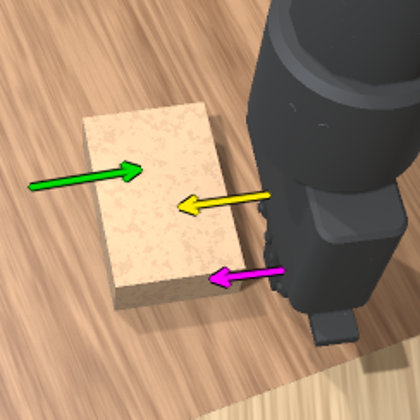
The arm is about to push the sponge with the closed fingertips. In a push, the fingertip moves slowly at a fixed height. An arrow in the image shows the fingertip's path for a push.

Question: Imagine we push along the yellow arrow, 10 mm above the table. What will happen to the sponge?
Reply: It slides along with almost no turn.
